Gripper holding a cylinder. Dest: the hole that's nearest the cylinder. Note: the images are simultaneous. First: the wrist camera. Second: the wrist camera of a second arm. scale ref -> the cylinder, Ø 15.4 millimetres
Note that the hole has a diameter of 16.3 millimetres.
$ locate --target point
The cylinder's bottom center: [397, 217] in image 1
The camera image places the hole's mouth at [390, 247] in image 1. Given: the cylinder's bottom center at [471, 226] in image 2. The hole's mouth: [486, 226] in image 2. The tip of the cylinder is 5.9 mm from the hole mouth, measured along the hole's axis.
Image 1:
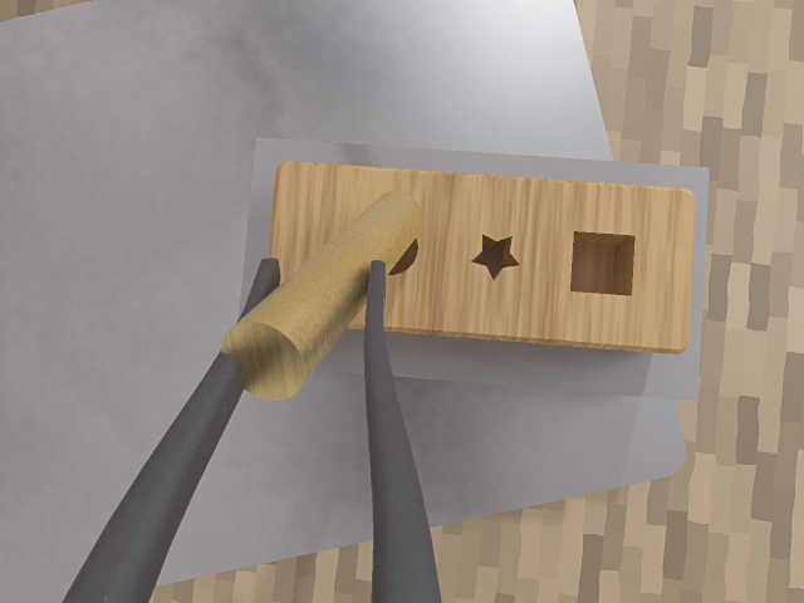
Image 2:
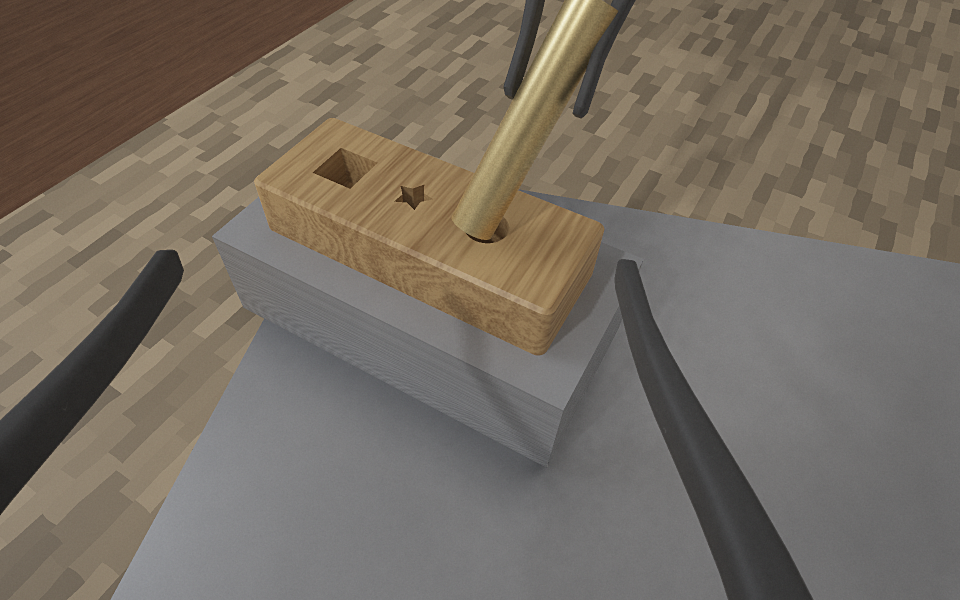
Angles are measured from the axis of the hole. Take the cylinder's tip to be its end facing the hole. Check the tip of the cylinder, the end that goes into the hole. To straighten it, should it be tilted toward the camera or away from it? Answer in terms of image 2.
Away from it
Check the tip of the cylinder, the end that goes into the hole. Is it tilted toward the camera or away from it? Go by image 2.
Toward the camera
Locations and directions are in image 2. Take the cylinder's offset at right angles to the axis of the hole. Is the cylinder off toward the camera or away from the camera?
toward the camera
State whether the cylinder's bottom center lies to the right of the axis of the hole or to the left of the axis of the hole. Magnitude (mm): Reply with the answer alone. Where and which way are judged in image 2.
left, 5.2 mm
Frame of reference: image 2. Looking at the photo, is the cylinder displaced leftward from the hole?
Yes
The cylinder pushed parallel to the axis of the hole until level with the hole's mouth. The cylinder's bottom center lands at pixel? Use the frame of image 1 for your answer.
[398, 221]
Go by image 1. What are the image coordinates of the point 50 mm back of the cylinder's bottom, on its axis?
[330, 289]
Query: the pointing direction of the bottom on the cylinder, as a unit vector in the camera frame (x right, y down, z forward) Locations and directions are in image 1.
[0.28, -0.43, 0.86]
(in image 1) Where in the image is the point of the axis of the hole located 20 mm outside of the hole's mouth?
[386, 235]
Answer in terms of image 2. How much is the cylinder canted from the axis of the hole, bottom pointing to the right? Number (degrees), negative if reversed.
-25
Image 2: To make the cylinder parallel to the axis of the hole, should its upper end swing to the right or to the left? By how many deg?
left, 25°
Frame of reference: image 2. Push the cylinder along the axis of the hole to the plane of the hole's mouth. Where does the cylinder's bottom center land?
[471, 238]
